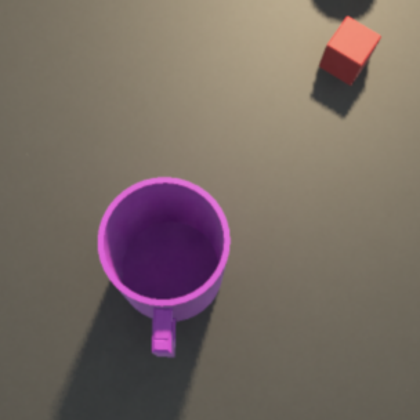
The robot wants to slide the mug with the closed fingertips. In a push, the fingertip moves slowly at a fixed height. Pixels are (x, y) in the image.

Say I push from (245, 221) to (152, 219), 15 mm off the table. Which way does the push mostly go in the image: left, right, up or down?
left

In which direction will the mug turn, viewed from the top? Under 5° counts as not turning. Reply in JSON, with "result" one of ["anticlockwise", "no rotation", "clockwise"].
{"result": "anticlockwise"}
